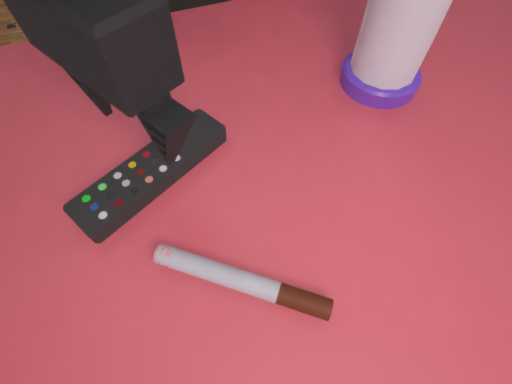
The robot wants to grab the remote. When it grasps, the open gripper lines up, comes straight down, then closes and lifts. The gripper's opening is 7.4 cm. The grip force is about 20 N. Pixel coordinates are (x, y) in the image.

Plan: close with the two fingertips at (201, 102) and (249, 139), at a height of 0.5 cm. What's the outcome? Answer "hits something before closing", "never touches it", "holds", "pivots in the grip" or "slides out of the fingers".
never touches it
